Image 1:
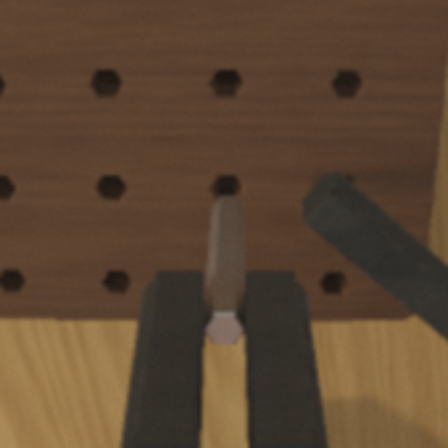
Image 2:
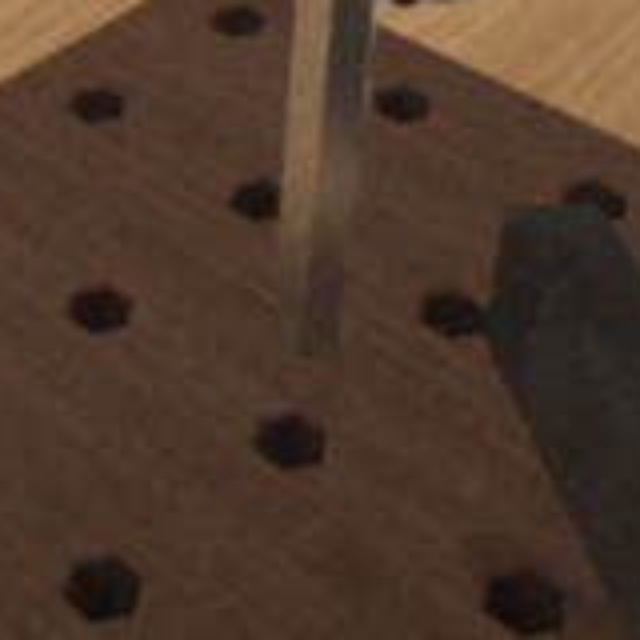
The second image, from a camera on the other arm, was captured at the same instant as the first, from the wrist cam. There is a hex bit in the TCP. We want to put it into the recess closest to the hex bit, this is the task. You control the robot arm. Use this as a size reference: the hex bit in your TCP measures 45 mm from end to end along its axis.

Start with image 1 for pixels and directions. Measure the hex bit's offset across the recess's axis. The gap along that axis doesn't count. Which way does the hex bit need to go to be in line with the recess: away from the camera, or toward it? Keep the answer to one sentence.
It needs to go away from the camera.
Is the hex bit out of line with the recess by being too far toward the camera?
Yes
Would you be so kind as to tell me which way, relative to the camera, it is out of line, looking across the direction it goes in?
Toward the camera
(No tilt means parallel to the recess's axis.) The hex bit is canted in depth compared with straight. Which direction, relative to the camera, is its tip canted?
Away from the camera
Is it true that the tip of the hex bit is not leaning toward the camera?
Yes
